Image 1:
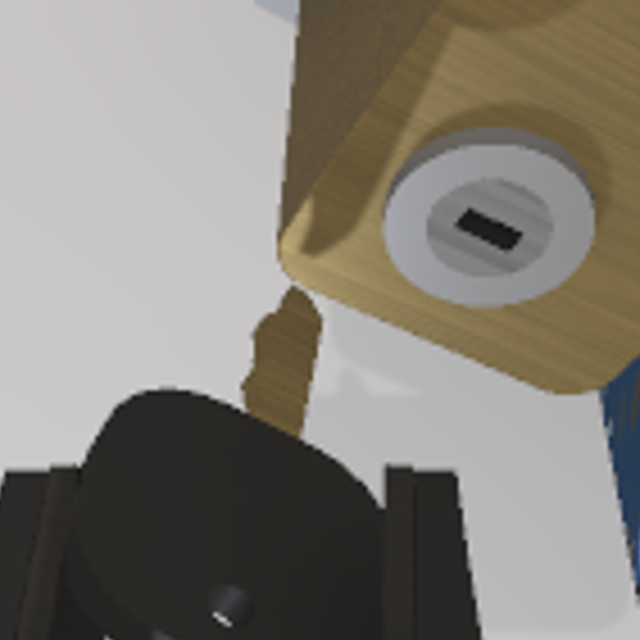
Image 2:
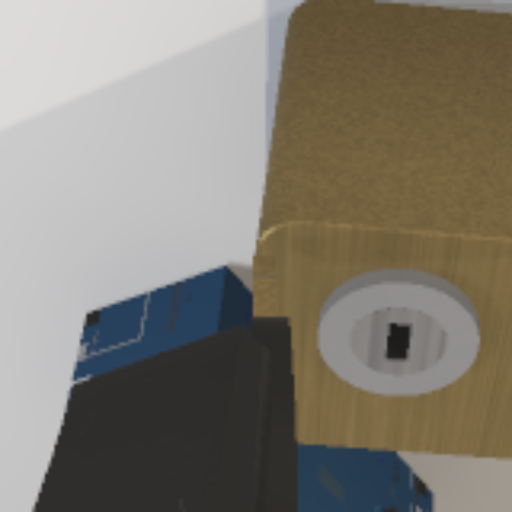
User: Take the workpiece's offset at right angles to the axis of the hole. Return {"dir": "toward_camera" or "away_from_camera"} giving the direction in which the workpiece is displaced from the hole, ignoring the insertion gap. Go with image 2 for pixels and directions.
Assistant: {"dir": "toward_camera"}
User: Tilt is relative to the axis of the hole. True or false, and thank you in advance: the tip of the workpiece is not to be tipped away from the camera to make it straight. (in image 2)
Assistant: True
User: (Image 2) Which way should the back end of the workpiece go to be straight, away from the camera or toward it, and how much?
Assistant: Away from the camera, 8 degrees.
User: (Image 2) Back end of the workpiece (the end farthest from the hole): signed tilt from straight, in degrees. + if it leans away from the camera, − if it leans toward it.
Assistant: -8°
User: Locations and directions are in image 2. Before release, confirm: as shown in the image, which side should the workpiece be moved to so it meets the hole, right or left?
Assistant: Right
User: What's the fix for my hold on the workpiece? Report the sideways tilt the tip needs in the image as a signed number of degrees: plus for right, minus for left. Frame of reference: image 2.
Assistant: 6°
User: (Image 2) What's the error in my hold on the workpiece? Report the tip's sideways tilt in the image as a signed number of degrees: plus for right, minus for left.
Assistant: -6°
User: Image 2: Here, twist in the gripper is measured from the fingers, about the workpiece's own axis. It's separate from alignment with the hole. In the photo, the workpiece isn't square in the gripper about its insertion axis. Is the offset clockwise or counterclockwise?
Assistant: Clockwise
